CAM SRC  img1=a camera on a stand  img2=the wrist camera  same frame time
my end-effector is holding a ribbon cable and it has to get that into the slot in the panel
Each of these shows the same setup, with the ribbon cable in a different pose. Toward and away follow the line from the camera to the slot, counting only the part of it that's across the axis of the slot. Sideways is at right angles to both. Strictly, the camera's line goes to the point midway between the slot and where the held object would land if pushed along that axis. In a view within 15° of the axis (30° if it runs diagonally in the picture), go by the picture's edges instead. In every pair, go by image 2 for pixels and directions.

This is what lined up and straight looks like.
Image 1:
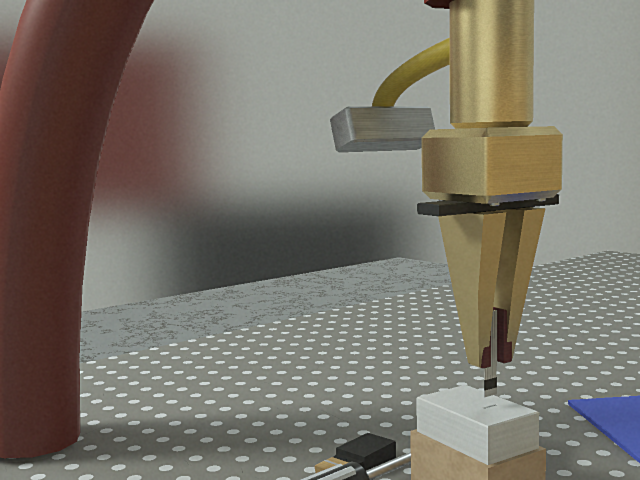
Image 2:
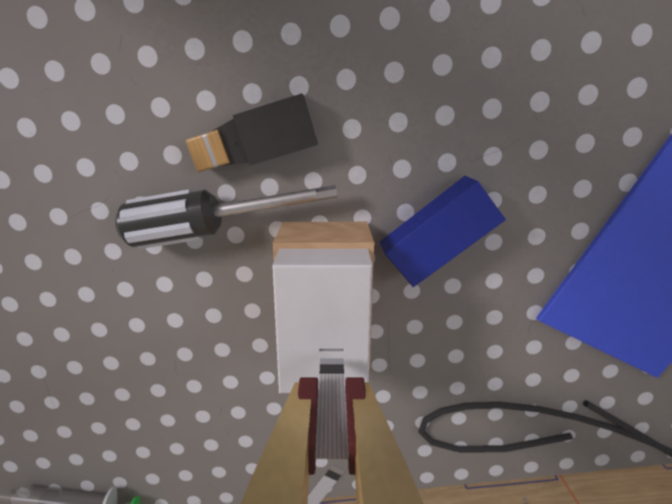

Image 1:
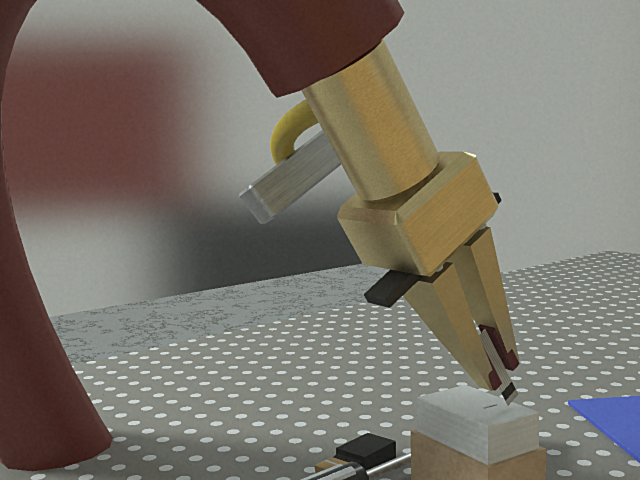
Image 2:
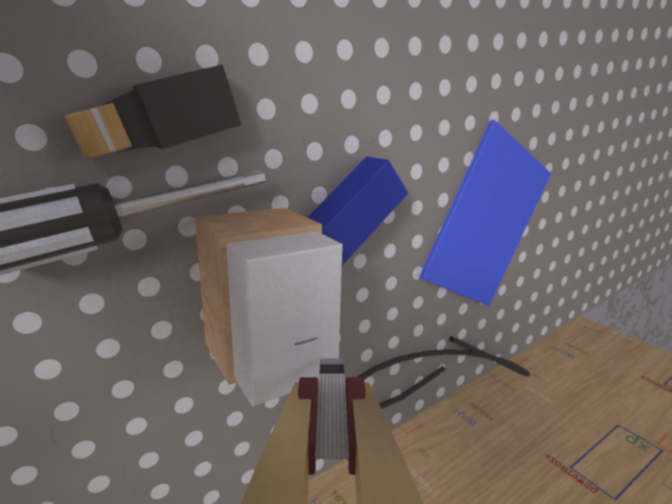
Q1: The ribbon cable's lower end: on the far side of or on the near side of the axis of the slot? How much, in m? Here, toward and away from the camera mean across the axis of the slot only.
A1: 0.0123 m to the far side

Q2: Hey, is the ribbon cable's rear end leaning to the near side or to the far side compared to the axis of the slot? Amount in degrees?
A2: 21 degrees to the near side

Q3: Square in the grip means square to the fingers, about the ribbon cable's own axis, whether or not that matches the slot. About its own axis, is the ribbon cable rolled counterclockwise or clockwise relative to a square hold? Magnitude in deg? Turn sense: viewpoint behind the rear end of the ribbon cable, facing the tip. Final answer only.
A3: 0 degrees

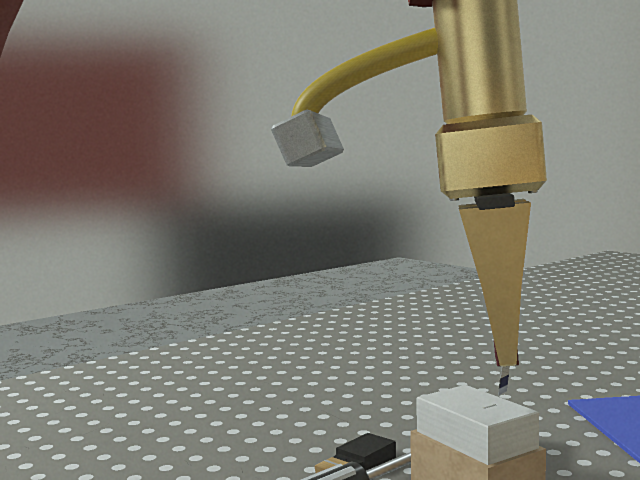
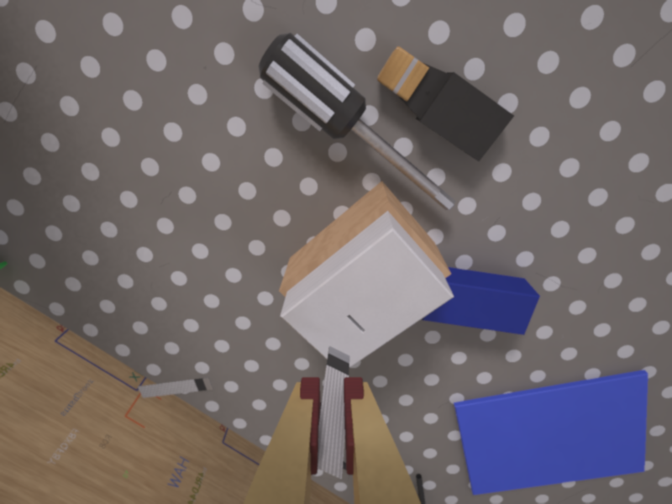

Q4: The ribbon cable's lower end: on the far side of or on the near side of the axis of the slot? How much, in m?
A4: 0.0061 m to the far side

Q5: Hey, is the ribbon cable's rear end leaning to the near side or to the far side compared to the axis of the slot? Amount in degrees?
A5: 6 degrees to the far side

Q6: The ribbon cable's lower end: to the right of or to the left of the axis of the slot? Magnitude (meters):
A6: 0.0067 m left

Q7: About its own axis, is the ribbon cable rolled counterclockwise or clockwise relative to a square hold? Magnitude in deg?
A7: 30 degrees clockwise

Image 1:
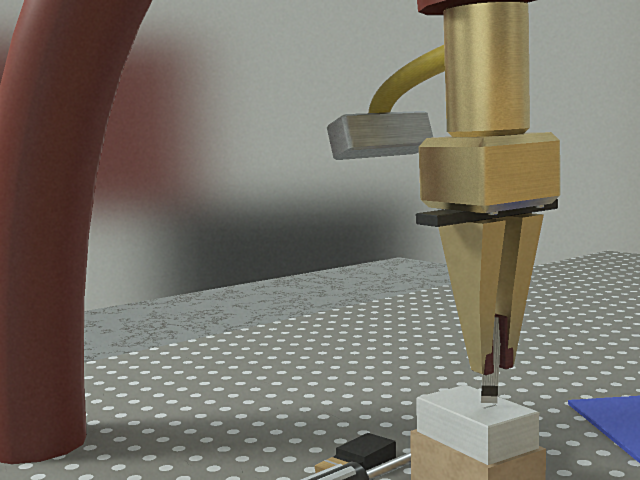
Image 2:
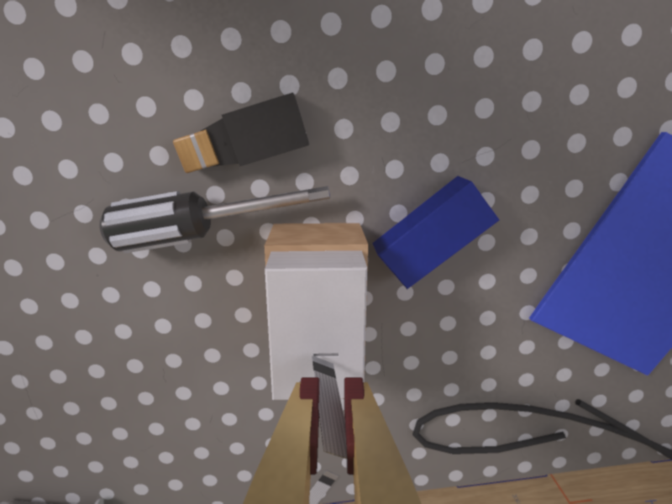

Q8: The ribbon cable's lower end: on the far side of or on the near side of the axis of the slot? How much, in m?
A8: 0.0006 m to the far side

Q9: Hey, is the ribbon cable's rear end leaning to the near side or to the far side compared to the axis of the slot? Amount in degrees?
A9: 1 degree to the near side

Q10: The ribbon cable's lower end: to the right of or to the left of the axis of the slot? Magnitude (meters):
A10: 0.0016 m left

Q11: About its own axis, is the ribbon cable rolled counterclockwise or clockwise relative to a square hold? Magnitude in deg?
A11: 27 degrees clockwise

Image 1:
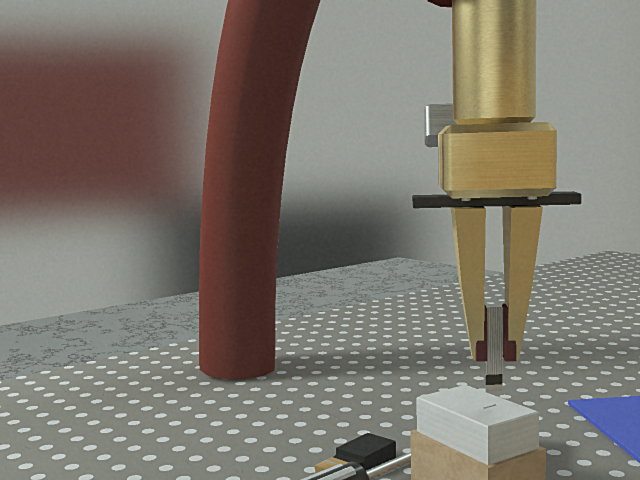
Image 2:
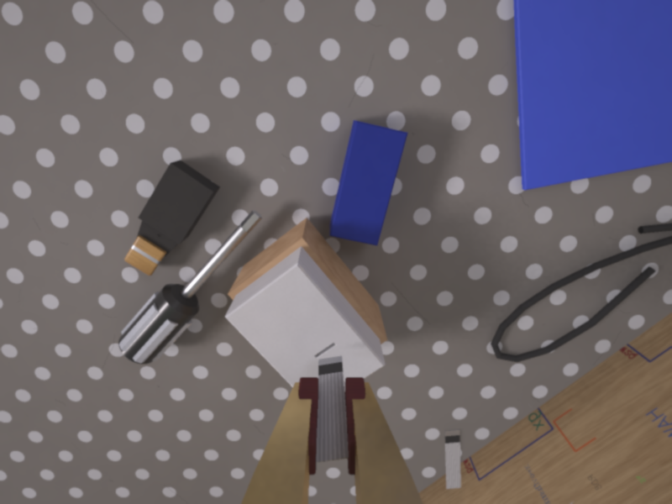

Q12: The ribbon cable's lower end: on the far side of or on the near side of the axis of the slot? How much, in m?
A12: 0.0018 m to the near side

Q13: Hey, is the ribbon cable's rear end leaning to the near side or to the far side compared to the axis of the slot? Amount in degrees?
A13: 1 degree to the far side

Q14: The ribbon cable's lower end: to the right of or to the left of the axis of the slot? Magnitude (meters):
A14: 0.0021 m right

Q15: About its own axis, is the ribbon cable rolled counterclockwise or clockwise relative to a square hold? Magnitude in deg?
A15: 10 degrees counterclockwise
